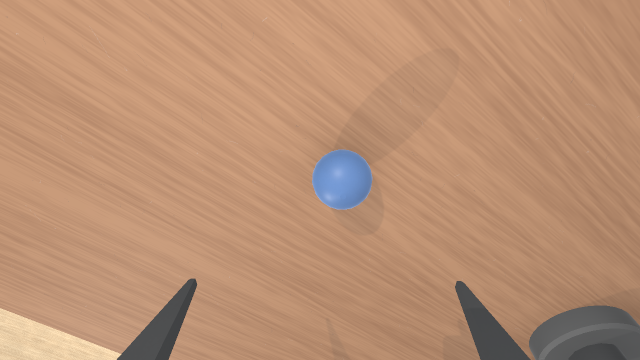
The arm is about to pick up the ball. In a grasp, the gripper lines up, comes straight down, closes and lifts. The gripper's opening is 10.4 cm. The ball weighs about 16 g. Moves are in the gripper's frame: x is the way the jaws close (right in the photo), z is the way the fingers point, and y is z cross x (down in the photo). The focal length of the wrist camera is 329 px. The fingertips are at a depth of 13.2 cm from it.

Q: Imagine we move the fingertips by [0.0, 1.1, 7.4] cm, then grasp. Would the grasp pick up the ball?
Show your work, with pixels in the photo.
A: Open fingertips: [242, 198] and [413, 198]
Their height above the table: 2.7 cm
Way in: clear.
The fingers overlap it by 0.8 cm from their tips.
They meet a corner or a slope.
That's too steep for friction to hold.
Answer: No.
